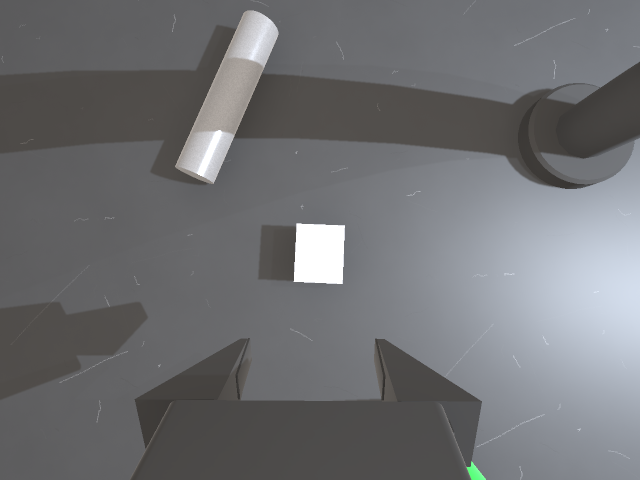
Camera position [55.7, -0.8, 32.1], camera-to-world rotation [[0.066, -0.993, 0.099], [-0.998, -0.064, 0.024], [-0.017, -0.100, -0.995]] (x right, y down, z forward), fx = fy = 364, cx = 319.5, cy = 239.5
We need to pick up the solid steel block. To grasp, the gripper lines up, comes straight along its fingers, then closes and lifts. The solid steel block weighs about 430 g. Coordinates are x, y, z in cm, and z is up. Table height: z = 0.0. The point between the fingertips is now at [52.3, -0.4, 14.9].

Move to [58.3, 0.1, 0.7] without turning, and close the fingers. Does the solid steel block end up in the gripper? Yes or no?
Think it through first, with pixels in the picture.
Open fingertips: [285, 245] and [351, 245]
Their height above the table: 0.7 cm
Way in: clear.
The fingers overlap it by 2.8 cm from their tips.
Width at the pads: 3.9 cm
Once gripped, the pads press on it head-on.
Weight: about 430 g
Center of mass: [319, 254]
The pads can hold that.
Answer: Yes
